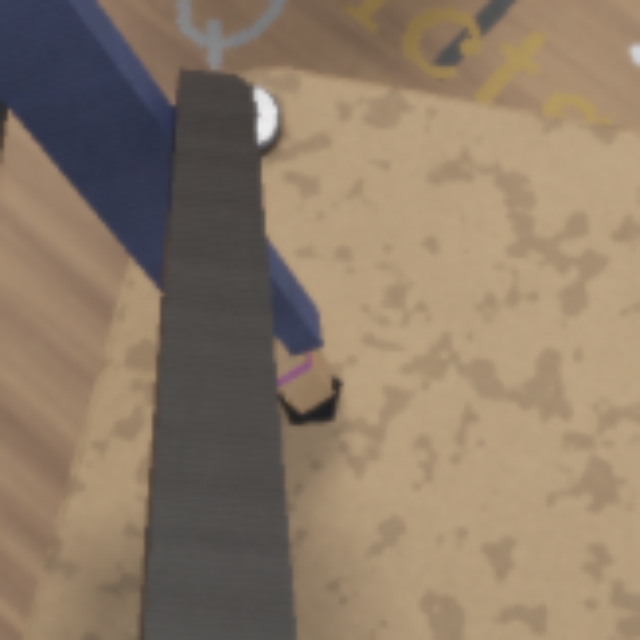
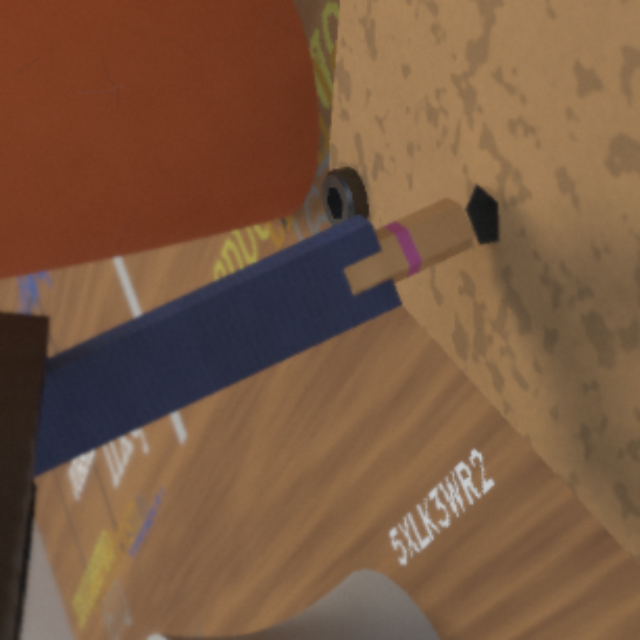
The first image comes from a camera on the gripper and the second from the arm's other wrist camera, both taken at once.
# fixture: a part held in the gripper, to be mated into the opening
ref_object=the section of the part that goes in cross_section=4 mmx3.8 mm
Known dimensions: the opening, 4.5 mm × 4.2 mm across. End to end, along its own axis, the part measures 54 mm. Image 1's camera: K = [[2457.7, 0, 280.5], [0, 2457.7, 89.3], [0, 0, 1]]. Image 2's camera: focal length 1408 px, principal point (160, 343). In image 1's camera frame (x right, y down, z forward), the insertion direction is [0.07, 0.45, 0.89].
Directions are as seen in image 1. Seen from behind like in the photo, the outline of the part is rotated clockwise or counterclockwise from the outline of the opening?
counterclockwise
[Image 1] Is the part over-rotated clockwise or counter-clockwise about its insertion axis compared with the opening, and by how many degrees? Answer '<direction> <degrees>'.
counter-clockwise 22
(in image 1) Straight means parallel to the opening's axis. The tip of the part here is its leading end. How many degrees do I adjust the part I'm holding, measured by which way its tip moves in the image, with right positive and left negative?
-15°
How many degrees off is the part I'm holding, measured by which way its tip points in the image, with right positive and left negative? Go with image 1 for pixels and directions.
15°
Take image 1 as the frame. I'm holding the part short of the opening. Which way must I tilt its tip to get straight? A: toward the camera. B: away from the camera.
B
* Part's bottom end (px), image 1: (307, 385)
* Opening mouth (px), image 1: (310, 395)
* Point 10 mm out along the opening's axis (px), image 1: (299, 341)
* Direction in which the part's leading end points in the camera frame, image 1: [0.35, 0.53, 0.77]
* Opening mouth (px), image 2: (483, 216)
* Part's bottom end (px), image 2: (461, 221)
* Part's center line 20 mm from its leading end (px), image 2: (206, 340)
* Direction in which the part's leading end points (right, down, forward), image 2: [0.91, -0.42, 0.04]
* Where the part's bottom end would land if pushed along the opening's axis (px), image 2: (483, 216)
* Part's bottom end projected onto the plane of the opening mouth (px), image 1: (309, 394)
